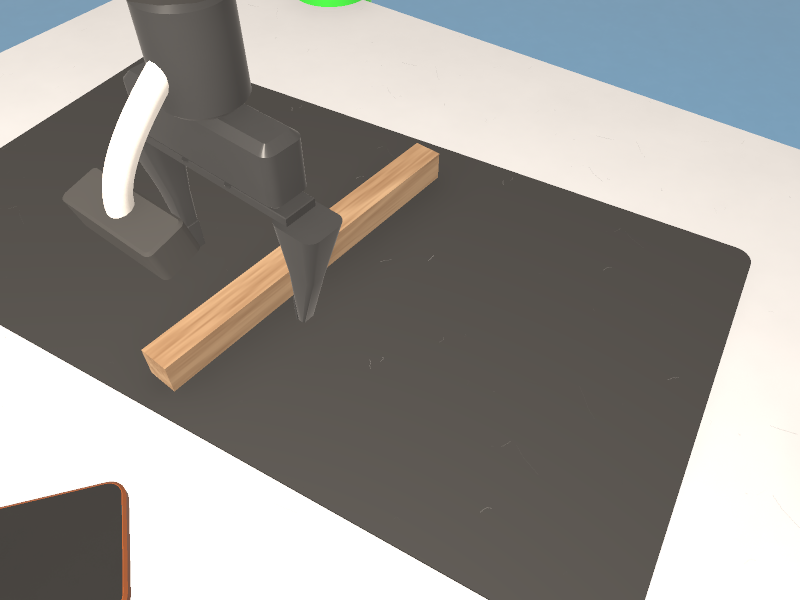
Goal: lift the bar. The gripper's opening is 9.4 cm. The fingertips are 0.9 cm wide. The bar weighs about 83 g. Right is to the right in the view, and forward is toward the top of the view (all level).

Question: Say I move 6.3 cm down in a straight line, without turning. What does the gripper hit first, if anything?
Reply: The table
